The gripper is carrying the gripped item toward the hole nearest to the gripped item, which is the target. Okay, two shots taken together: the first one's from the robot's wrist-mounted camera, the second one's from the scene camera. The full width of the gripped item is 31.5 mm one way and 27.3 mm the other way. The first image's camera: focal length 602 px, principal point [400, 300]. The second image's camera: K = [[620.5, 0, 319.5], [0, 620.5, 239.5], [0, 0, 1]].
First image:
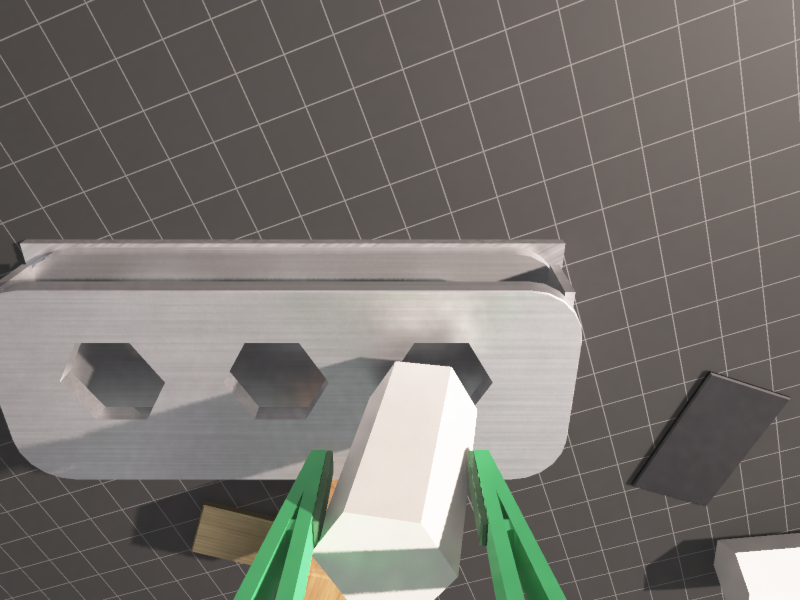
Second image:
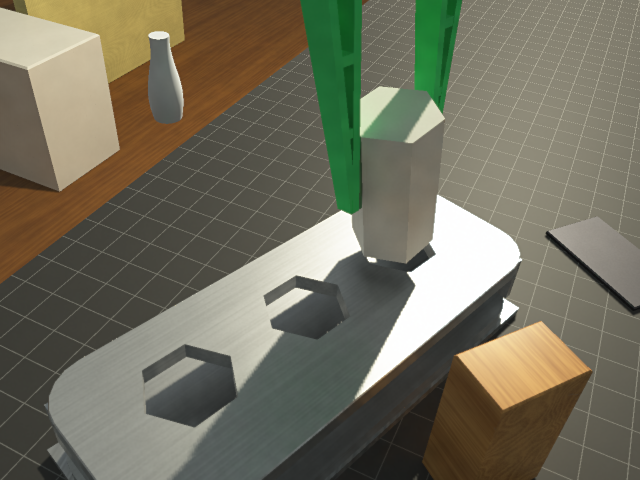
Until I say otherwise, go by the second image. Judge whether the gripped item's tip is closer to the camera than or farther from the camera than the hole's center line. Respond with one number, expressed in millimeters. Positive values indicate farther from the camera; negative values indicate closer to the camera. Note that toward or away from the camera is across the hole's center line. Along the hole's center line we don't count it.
-5.0

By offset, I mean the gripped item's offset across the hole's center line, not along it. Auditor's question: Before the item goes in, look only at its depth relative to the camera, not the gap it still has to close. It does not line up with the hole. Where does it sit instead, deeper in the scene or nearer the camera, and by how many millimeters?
Nearer the camera, 5.0 mm

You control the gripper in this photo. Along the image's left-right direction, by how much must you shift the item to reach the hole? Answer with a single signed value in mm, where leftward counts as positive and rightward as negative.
-2.6 mm

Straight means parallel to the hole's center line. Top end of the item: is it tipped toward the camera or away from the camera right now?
toward

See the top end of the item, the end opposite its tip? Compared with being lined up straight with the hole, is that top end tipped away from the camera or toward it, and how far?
Toward the camera, 9 degrees.

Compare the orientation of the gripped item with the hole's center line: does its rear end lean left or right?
Left

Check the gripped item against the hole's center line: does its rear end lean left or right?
Left
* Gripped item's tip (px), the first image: [422, 403]
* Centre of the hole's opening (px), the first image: [440, 382]
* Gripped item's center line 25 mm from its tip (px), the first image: [408, 462]
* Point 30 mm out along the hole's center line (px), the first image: [446, 448]
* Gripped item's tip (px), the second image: [391, 233]
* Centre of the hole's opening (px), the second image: [396, 245]
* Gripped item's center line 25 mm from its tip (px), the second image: [393, 185]
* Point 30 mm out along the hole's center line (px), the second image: [407, 183]
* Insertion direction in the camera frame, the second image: [-0.05, 0.77, 0.64]
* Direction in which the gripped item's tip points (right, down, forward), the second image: [0.07, 0.67, 0.74]
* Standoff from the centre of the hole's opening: 9.8 mm
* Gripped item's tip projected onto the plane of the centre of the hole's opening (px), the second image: [388, 252]
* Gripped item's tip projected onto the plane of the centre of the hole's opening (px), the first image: [421, 384]
